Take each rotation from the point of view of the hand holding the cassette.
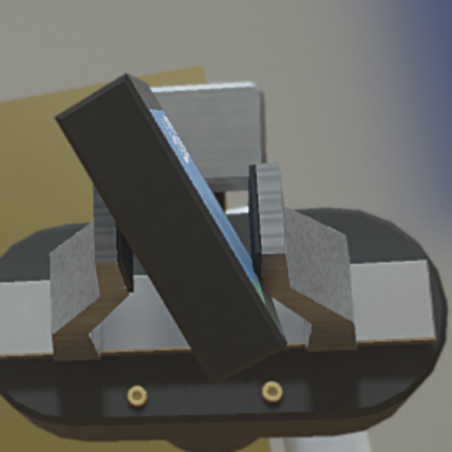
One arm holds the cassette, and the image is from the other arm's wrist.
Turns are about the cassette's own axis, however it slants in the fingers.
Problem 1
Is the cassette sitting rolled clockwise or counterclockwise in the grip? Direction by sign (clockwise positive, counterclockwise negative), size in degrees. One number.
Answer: 27
